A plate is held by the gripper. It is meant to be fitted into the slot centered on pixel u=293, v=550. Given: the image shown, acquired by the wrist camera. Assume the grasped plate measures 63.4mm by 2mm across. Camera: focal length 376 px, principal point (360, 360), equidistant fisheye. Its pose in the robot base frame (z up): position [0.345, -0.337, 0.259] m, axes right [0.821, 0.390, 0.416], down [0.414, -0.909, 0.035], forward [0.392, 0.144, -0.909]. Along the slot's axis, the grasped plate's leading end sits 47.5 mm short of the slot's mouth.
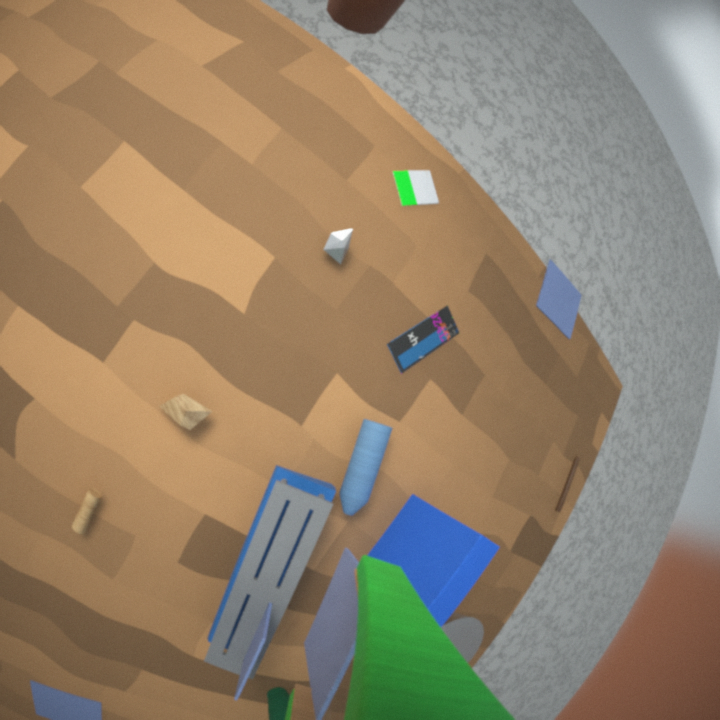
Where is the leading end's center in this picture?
(325, 597)
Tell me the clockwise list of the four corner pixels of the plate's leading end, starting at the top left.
(344, 548), (347, 549), (307, 642), (304, 641)
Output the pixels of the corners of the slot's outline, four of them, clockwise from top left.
(309, 508), (313, 510), (279, 589), (275, 587)
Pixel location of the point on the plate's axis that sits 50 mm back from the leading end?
(338, 635)
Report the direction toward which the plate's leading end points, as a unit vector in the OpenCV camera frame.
[-0.19, 0.26, 0.95]
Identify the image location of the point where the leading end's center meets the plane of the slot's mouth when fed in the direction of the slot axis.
(322, 563)
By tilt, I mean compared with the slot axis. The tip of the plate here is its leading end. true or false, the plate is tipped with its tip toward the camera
false
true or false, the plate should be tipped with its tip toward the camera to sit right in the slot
true
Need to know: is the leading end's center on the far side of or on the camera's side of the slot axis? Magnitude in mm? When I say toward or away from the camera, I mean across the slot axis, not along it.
far side, 8.6 mm
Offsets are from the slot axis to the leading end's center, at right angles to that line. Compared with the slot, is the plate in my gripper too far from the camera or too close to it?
It's too far from the camera.
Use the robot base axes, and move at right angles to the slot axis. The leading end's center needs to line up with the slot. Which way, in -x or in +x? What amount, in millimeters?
-x, 19.9 mm
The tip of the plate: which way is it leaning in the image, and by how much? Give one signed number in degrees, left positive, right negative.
4°
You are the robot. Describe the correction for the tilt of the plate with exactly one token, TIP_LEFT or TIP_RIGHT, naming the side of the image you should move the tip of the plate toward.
TIP_RIGHT
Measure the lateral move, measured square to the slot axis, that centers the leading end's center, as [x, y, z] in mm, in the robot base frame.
[-19.9, 1.3, -6.9]
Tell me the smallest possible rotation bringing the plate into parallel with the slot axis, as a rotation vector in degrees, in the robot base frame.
[10, 0, 3]
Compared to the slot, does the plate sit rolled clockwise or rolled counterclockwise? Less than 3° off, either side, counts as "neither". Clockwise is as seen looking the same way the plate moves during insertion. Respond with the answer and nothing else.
neither
